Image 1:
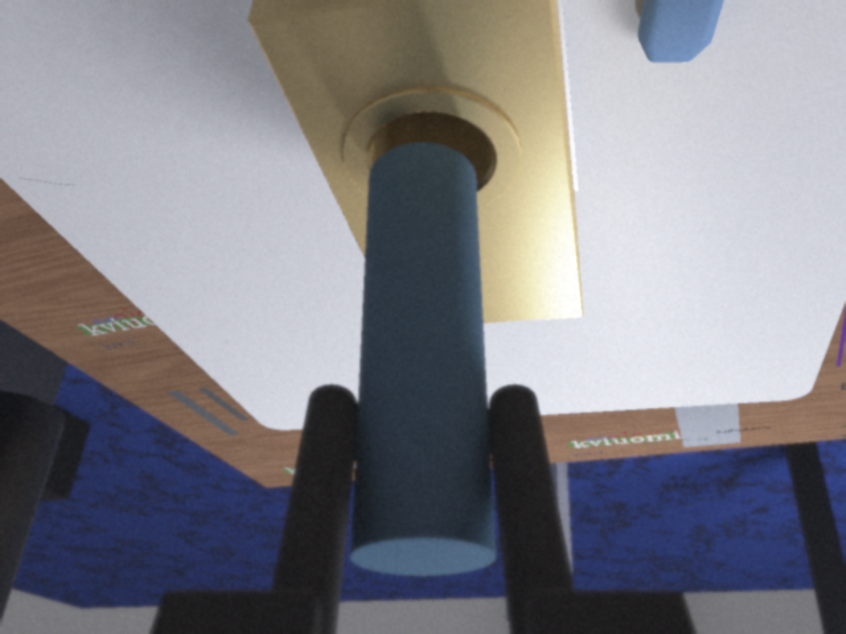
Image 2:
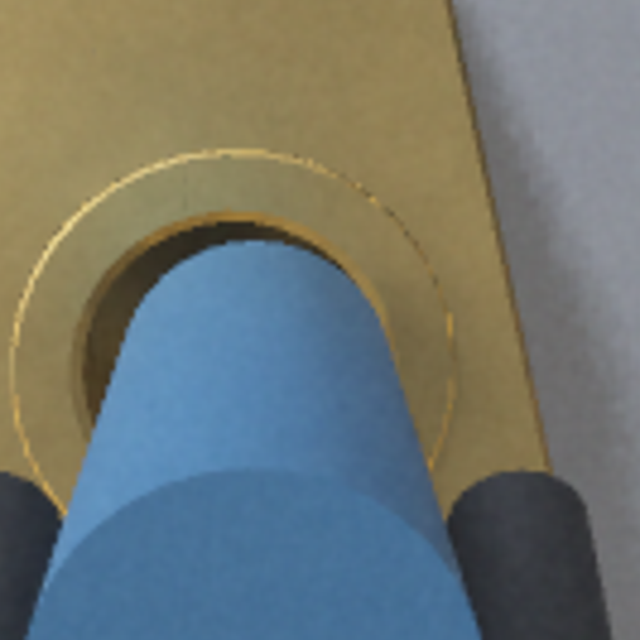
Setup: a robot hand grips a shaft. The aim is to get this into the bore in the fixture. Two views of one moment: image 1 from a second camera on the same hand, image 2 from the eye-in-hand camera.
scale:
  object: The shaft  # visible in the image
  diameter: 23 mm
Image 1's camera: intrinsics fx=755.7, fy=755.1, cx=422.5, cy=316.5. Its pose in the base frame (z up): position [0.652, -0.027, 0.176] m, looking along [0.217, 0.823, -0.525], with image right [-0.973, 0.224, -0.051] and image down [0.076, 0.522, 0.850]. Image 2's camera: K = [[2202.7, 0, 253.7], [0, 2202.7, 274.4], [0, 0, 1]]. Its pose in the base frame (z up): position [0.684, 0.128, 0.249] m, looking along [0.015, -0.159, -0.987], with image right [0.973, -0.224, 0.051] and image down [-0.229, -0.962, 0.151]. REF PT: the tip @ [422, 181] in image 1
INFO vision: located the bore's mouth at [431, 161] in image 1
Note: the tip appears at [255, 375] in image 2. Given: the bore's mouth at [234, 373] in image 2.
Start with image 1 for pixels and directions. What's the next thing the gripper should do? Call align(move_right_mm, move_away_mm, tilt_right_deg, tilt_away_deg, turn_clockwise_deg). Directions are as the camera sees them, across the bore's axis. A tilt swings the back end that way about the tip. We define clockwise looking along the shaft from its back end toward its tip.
align(1.6, -0.9, -3, 0, 0)
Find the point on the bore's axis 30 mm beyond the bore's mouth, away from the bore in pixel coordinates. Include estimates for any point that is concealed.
[424, 275]
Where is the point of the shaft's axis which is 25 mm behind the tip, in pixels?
[422, 277]
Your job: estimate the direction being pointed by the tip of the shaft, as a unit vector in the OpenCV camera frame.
[0.00, -0.85, 0.53]
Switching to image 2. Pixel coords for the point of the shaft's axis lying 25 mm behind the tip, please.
[255, 443]
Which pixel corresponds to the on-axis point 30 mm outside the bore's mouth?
[251, 453]
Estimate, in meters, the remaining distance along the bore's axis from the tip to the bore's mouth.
0.005 m
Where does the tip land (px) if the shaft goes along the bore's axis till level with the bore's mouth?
[252, 363]
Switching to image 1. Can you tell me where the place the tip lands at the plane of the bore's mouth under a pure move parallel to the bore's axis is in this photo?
[423, 163]
